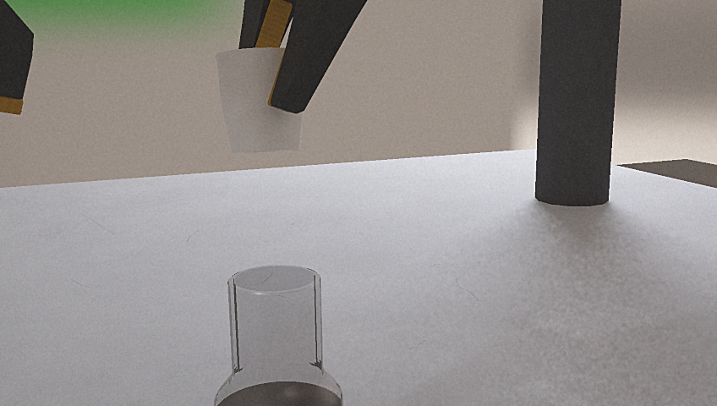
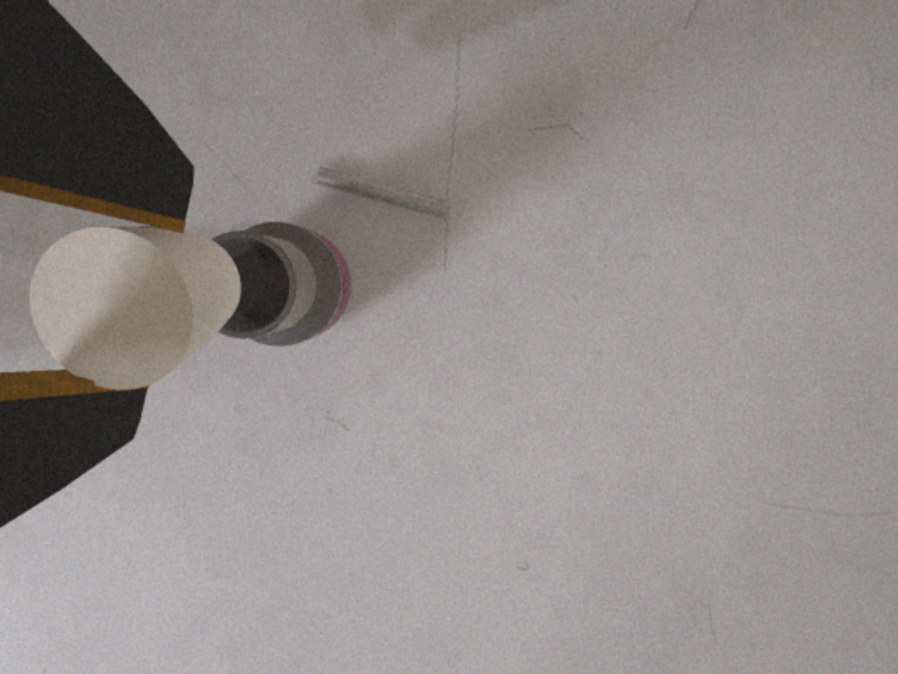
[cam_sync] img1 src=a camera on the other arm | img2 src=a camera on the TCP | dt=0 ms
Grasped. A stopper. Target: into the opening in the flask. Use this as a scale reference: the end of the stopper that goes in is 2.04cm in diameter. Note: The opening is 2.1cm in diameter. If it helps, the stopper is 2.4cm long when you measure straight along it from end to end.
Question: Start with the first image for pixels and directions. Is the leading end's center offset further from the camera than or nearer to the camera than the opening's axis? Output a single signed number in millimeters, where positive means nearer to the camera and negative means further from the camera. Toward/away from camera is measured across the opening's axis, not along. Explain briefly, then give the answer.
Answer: The first image: leading end at [266, 151], opening at [274, 278]
The second image: leading end at [191, 283], opening at [241, 285]
Let g be the gap along the axis, d the offset away from the first image's camera, and s the offset to the right in the first image
s ≈ -1.0 mm
In the first image it looks 31.1 mm out along the axis: 0.95 g + 0.31 d = 31.1
In the second image it looks -0.4 mm across the axis (down is positive): 0.84 d - 0.55 s = -0.4
Solving: g = 33.1 mm, d = -1.1 mm
=> 1.1
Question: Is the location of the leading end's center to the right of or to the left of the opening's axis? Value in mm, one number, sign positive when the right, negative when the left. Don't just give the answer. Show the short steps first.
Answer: Leading end at [266, 151], opening at [274, 278]
Gap along the axis ≈ 33.0 mm
Pushed straight in, it lands at [270, 279]
Its miss has a component of 3.8 px to the left
Scale that way ≈ 3.93 px/mm
Offset = 3.8 / 3.93 = 1.0 mm
=> -1.0
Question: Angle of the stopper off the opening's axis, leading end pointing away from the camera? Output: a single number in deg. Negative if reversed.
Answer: -9
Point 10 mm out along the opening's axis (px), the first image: [273, 240]
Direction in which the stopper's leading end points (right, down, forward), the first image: [0.05, 1.00, 0.06]
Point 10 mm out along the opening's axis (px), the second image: [227, 285]
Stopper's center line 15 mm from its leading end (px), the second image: [145, 299]
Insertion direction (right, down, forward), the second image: [-0.04, -0.09, 1.00]
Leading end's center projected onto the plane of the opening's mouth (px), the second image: [248, 283]
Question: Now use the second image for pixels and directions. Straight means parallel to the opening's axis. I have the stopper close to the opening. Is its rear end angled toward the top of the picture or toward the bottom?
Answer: Bottom
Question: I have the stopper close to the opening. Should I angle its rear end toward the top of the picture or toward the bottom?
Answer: Top
